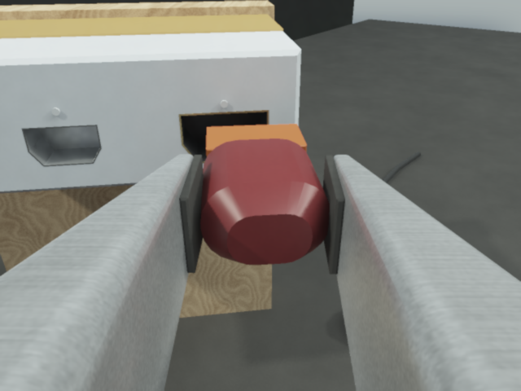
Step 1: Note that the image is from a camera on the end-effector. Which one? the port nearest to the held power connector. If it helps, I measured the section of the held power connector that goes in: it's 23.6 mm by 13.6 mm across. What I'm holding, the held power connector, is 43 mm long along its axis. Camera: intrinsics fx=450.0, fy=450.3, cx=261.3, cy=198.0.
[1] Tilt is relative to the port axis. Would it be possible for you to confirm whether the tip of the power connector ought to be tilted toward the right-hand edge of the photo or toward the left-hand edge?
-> It ought to be tilted toward the left-hand edge.
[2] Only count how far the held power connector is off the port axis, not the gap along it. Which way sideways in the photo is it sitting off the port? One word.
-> right
